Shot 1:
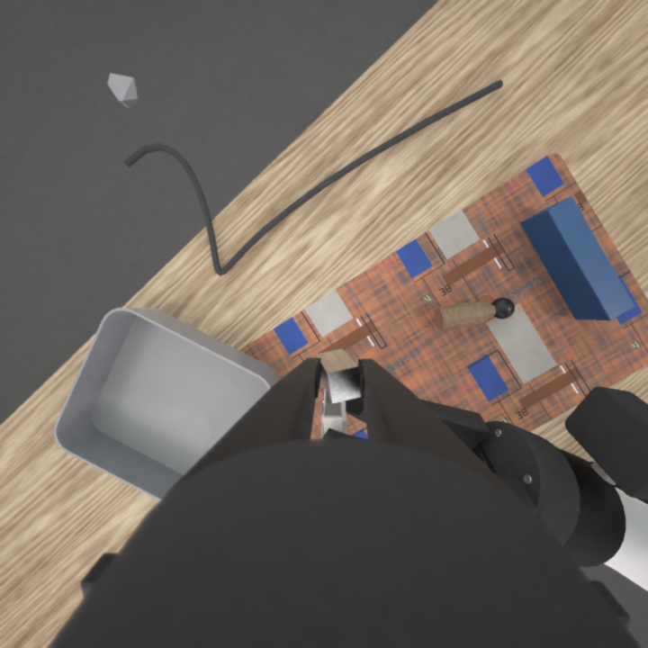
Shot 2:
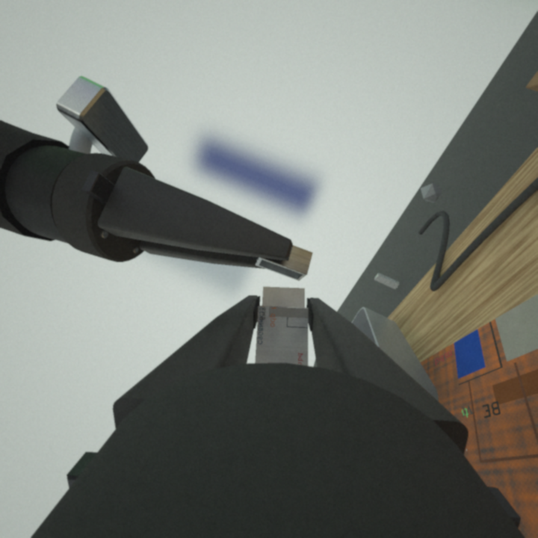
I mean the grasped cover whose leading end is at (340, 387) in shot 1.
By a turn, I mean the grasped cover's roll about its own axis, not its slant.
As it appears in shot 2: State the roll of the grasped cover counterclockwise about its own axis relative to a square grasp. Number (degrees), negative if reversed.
-14
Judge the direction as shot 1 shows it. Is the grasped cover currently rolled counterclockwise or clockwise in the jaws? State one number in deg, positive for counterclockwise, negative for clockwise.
14
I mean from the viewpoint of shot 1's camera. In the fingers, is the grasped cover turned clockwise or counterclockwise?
counterclockwise
